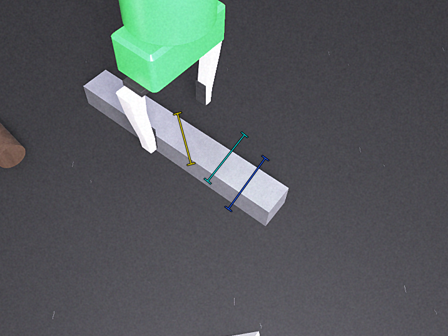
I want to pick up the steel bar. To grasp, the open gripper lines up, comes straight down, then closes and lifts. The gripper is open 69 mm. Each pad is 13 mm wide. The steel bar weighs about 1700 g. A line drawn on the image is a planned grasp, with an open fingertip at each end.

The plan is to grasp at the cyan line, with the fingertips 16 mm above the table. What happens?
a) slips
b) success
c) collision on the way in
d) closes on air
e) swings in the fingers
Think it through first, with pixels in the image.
Open fingertips: [207, 181] and [244, 134]
Way in: clear.
The fingers overlap it by 11 mm from their tips.
Width at the pads: 32 mm
Once gripped, the pads press on it head-on.
Weight: about 1700 g
Center of mass: [179, 141], 52 mm horizontally from the middle of where it's gripped
That's more twist than the pads can resist.
Answer: e
